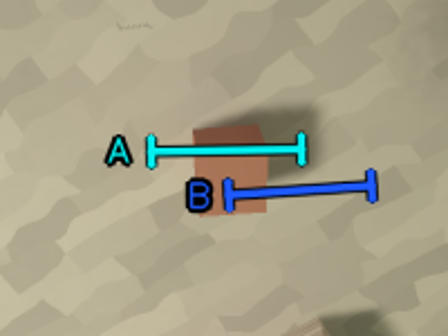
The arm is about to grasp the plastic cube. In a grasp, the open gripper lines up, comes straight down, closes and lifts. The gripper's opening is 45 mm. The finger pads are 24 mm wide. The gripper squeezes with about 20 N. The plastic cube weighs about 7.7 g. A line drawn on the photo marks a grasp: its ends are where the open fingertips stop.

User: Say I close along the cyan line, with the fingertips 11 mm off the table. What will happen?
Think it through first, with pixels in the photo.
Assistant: Open fingertips: (151, 151) and (301, 149)
Way in: clear.
The fingers overlap it by 9 mm from their tips.
Width at the pads: 20 mm
Once gripped, the pads press on it head-on.
Weight: about 7.7 g
Center of mass: (228, 169), 4 mm horizontally from the middle of where it's gripped
The pads can hold that.
Answer: It's held firmly, and lifts cleanly.
